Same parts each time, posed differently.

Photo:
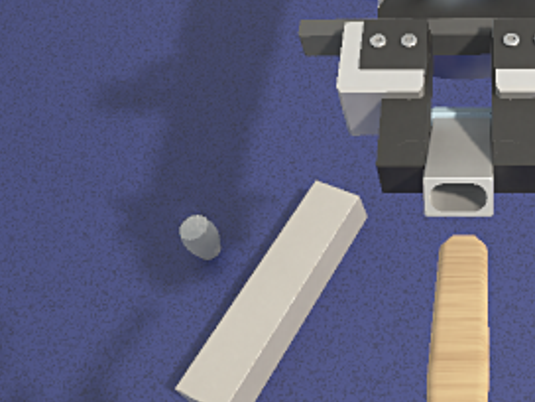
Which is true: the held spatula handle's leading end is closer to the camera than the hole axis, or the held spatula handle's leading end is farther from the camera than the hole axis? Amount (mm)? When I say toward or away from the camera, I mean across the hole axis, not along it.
farther, 0.4 mm

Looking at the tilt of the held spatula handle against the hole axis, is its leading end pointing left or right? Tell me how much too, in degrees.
0°

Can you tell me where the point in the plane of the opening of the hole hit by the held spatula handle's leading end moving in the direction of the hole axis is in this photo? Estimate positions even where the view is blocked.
[465, 199]

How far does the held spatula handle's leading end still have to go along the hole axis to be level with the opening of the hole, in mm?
17.5 mm

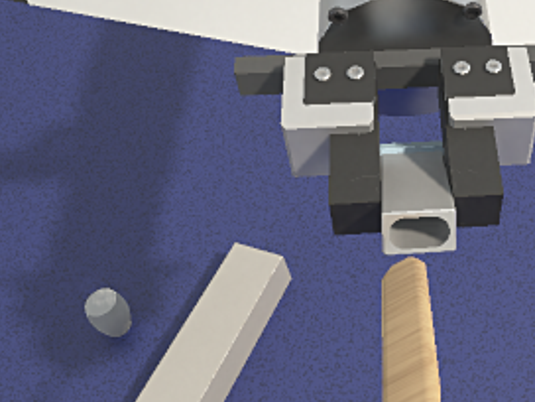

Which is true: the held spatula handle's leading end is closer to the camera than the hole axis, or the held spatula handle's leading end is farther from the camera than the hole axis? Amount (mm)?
farther, 4.1 mm

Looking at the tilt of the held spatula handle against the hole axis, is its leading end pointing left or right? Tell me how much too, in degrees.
0°

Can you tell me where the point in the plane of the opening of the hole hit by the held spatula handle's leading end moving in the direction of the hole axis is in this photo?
[402, 251]

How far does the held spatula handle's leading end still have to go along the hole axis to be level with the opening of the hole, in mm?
6.1 mm

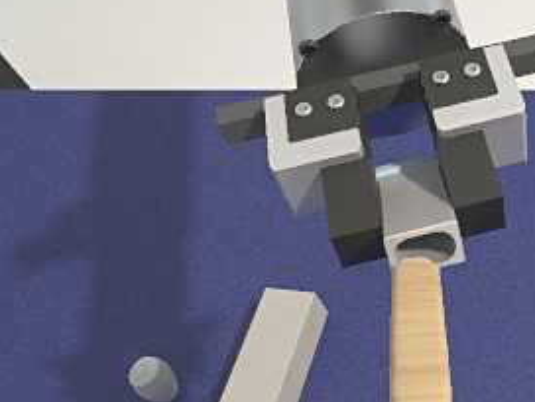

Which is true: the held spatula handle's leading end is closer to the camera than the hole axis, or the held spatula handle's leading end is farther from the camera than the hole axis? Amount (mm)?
farther, 1.0 mm

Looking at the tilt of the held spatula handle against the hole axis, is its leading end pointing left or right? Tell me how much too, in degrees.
right, 4°

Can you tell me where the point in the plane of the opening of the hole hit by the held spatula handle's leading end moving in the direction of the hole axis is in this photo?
[414, 257]

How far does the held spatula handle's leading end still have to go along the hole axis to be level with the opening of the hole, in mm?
2.5 mm

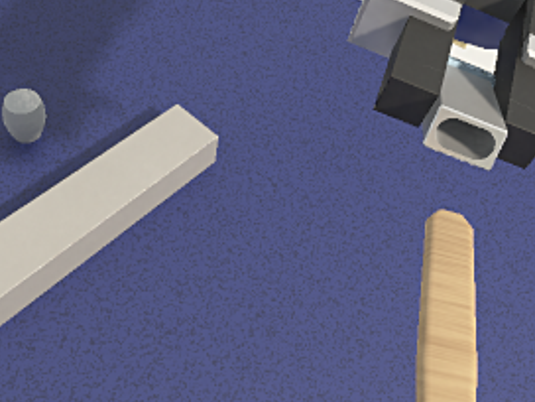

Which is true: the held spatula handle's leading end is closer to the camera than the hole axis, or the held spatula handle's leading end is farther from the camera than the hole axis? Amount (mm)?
farther, 11.6 mm

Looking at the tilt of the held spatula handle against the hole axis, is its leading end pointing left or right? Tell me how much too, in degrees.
right, 4°

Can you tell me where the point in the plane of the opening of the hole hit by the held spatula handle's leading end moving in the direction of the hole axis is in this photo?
[446, 191]

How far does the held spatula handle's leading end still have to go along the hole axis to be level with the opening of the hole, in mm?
11.8 mm
